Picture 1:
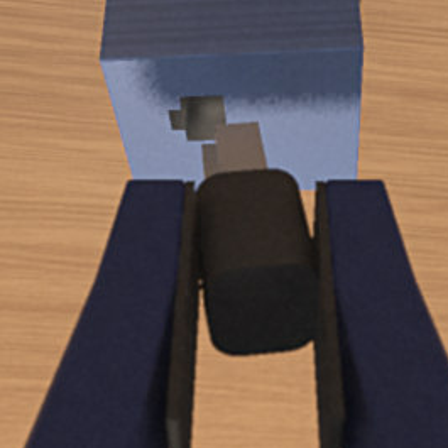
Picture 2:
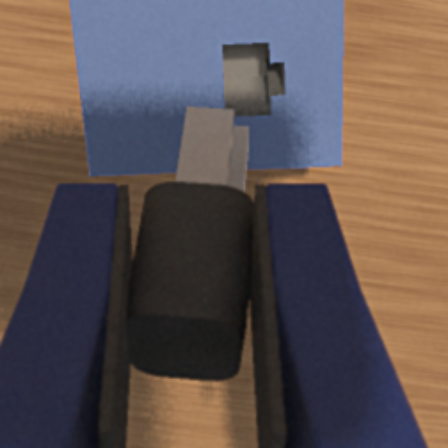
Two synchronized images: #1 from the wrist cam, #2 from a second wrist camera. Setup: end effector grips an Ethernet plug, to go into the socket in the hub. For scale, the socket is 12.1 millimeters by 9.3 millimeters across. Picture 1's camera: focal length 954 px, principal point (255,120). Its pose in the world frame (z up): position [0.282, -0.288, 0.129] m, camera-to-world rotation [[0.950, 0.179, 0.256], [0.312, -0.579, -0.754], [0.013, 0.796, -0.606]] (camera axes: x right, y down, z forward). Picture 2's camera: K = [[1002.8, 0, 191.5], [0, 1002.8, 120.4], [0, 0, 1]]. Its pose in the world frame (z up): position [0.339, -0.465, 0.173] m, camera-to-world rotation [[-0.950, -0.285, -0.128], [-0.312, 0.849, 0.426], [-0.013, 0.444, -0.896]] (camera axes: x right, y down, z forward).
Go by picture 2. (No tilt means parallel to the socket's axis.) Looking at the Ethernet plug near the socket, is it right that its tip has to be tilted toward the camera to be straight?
No
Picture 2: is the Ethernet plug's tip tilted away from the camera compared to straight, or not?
no
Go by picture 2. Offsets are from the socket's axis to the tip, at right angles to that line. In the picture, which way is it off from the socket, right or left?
left
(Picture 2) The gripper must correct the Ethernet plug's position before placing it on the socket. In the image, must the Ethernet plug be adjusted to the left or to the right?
To the right
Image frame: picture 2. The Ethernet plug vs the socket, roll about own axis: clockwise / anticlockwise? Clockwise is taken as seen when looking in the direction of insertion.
clockwise
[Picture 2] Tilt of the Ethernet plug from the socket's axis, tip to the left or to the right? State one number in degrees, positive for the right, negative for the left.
7
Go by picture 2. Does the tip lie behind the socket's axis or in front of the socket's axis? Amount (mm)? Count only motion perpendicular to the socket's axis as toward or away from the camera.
behind, 4 mm
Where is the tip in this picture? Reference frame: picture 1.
(237,154)
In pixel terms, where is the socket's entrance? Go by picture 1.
(204,119)
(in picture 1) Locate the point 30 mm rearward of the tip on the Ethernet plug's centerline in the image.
(259,284)
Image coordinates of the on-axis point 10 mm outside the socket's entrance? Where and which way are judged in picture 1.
(203,169)
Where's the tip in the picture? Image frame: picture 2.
(211,134)
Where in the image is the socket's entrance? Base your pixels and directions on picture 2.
(247,80)
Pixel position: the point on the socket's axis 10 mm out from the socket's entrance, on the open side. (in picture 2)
(249,109)
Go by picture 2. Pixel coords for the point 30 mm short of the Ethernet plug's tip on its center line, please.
(187,313)
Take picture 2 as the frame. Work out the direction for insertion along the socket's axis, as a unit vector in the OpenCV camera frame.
[0.01, -0.44, 0.90]
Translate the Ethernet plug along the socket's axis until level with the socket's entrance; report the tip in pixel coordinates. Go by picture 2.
(210,104)
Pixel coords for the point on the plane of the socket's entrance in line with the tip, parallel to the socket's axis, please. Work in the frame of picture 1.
(237,103)
